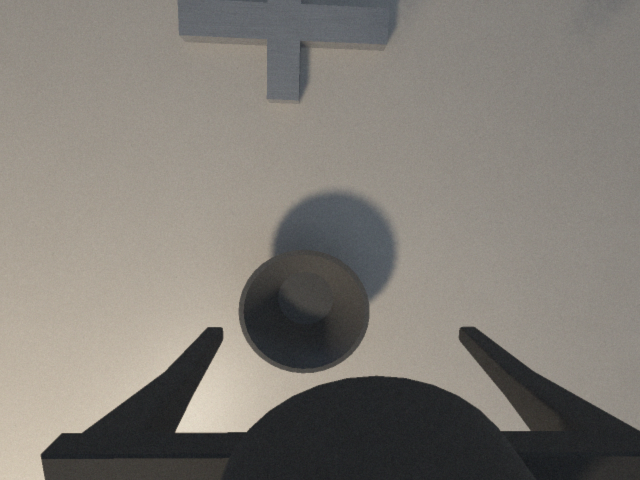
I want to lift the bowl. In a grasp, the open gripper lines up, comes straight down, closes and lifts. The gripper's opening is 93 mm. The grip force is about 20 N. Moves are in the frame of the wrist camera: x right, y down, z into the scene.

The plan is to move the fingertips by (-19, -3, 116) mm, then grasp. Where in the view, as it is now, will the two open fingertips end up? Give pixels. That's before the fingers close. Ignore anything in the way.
(243, 285) and (367, 285)

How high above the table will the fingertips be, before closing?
8 mm

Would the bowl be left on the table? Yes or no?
No
